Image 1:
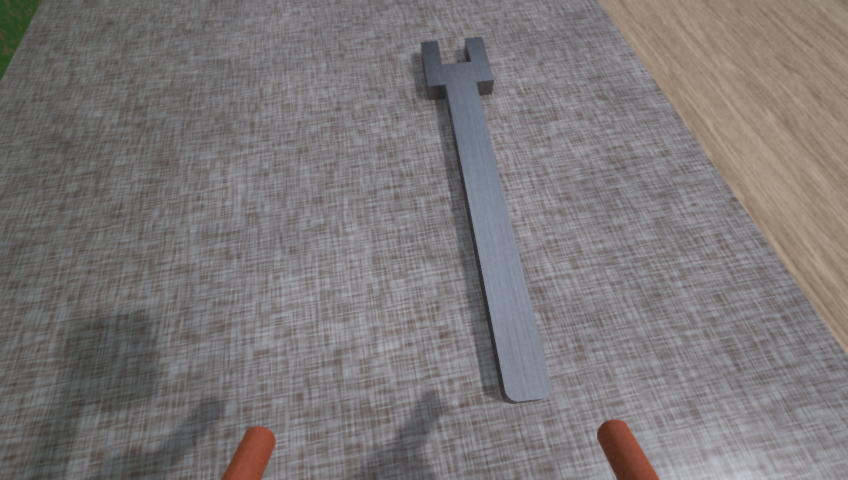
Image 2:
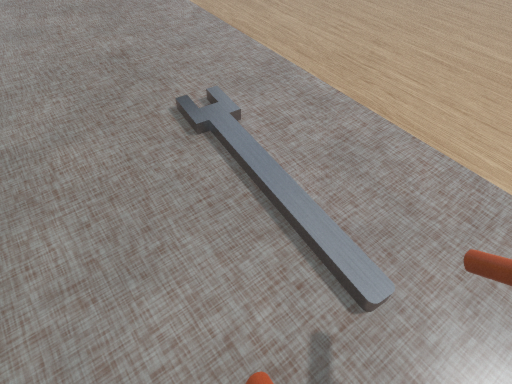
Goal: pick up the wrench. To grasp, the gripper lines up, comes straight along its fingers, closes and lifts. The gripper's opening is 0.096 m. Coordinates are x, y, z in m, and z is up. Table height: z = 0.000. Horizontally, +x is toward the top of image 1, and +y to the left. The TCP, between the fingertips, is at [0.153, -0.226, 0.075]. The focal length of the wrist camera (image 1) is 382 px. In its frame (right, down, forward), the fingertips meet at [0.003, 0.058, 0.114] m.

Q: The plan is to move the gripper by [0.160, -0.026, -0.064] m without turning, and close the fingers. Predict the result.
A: It's held firmly, and lifts cleanly.

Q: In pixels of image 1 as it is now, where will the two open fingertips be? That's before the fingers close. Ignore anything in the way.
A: [397, 160] and [546, 156]
